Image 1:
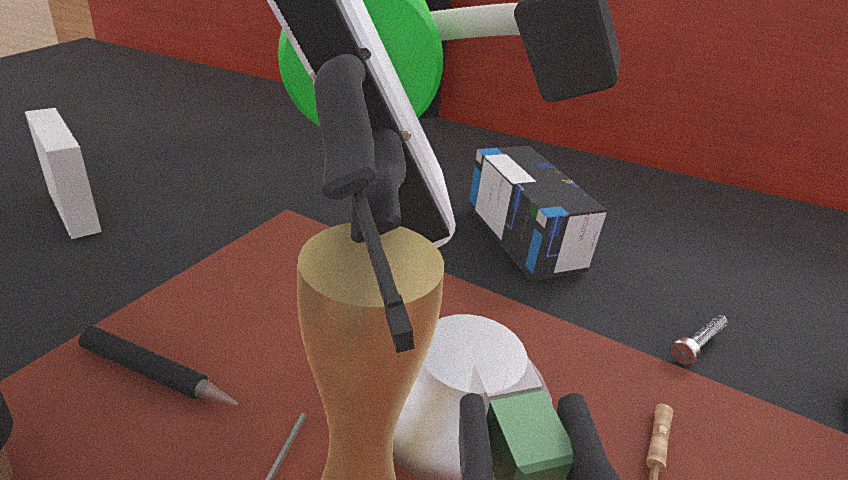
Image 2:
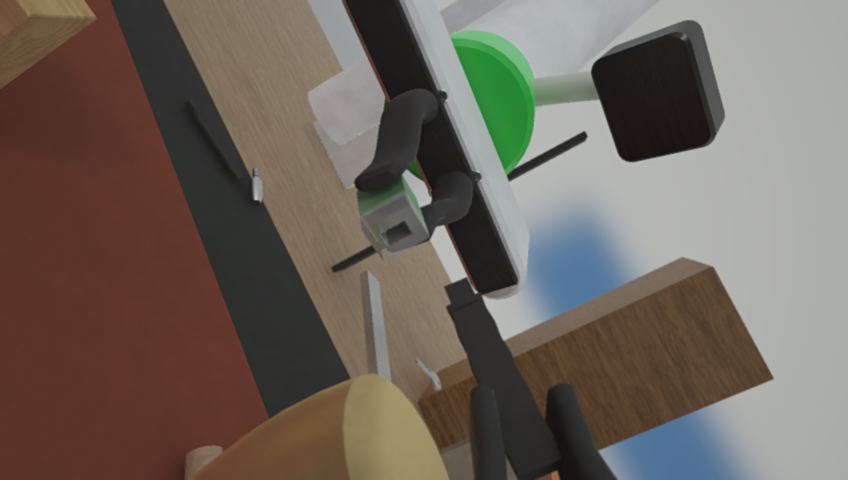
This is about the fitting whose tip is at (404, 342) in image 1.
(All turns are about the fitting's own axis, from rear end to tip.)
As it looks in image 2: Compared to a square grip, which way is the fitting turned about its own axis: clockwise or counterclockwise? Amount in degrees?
Counterclockwise, 18.2°
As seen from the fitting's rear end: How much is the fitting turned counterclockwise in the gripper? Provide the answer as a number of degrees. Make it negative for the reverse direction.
18.2
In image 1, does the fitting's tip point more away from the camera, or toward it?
Toward
